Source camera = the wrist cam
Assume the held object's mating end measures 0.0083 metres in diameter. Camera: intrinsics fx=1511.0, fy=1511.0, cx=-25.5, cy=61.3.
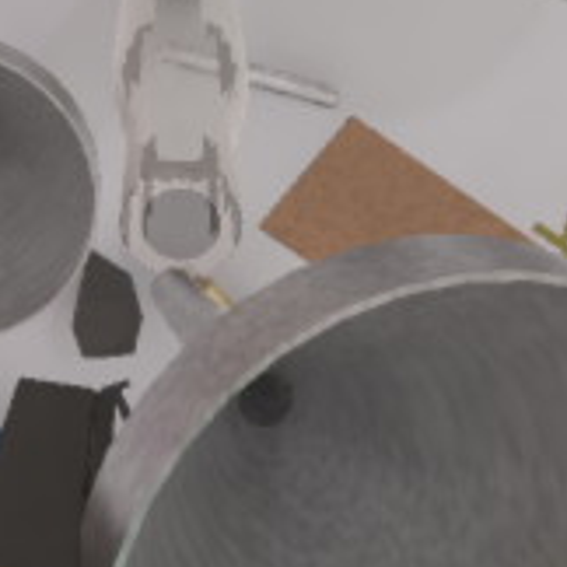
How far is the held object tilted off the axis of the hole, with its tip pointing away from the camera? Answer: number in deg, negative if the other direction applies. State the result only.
7
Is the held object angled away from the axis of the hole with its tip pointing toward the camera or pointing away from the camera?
Away
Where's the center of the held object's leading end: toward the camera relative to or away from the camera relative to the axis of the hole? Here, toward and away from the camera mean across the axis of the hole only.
Away
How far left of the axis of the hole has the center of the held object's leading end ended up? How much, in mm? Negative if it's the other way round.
1
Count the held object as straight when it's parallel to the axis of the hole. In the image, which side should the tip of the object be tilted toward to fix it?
Right
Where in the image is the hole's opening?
(180, 224)
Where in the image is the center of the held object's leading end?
(172, 290)
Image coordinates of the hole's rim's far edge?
(180, 260)
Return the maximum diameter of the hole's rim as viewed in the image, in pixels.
79
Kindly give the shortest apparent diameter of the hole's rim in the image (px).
72
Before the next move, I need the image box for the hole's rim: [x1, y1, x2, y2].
[141, 188, 220, 260]
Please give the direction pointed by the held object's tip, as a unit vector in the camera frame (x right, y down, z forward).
[-0.16, -0.19, 0.97]
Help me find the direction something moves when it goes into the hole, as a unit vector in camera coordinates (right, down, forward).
[0.12, -0.31, 0.94]
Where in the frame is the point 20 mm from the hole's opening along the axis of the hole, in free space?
(181, 286)
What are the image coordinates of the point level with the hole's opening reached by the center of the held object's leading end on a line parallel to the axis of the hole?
(172, 256)
